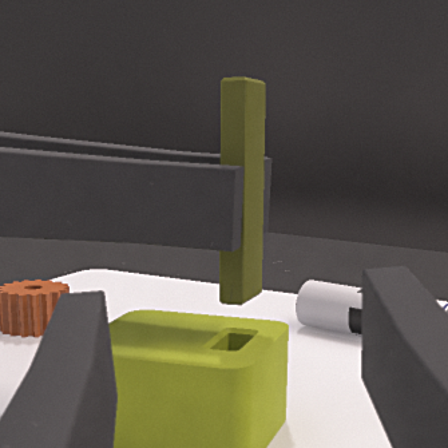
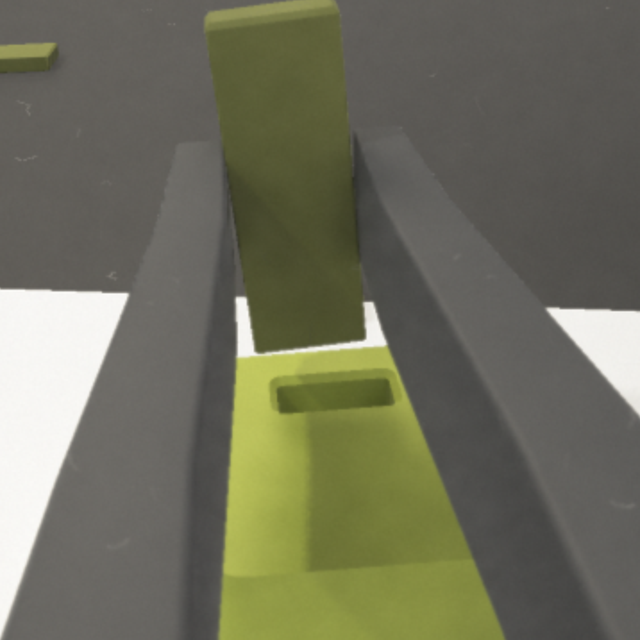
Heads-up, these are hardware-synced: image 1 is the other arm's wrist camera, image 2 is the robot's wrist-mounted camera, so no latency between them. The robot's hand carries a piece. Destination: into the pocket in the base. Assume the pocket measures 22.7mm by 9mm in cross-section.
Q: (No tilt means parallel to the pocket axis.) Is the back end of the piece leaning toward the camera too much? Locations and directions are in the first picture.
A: No
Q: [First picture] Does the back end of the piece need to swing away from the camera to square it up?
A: No
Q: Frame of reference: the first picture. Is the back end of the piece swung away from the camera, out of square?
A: Yes
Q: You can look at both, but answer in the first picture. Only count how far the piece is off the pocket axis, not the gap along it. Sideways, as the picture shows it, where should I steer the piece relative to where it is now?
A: Further left
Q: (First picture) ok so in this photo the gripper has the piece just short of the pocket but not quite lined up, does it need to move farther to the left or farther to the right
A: farther to the left
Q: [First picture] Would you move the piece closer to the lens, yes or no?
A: Yes
